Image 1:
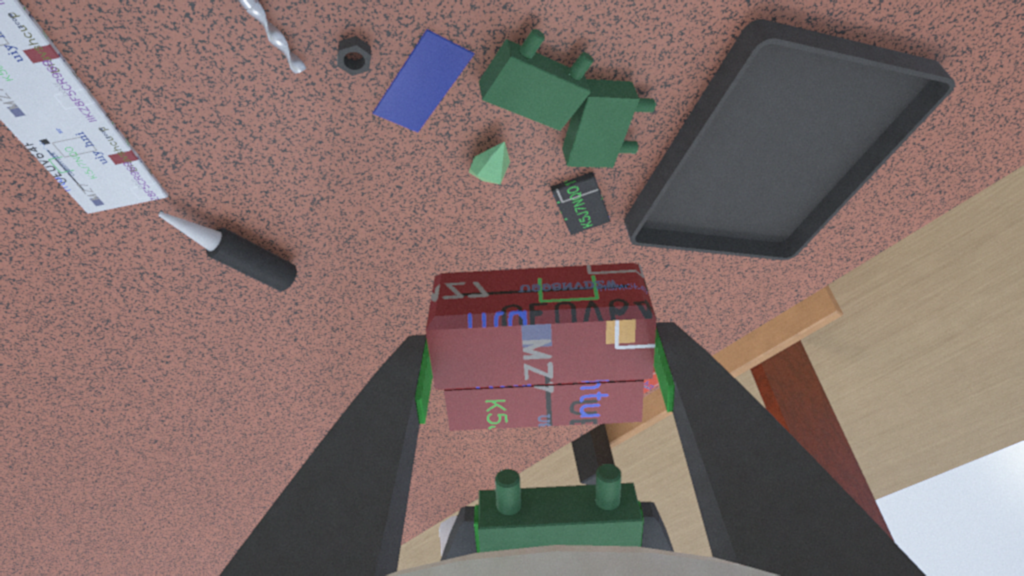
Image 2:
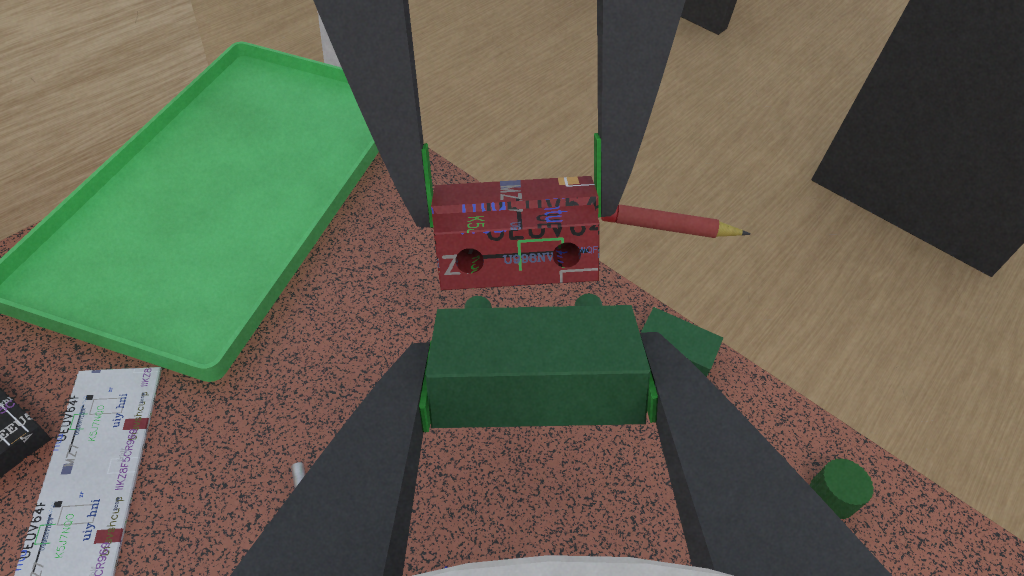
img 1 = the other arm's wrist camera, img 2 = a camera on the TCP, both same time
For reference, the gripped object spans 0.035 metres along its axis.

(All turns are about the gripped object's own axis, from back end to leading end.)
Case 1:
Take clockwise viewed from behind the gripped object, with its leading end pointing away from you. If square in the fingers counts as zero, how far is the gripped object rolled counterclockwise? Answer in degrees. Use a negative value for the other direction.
-1.7
